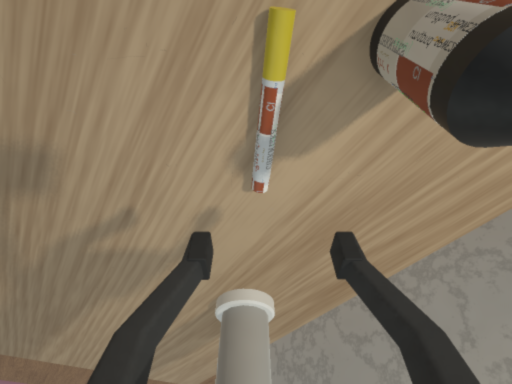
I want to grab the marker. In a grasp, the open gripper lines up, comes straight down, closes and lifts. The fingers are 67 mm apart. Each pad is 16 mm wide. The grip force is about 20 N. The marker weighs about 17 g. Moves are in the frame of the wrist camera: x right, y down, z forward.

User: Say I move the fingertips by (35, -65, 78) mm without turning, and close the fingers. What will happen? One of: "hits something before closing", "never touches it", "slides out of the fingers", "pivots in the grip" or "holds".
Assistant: hits something before closing
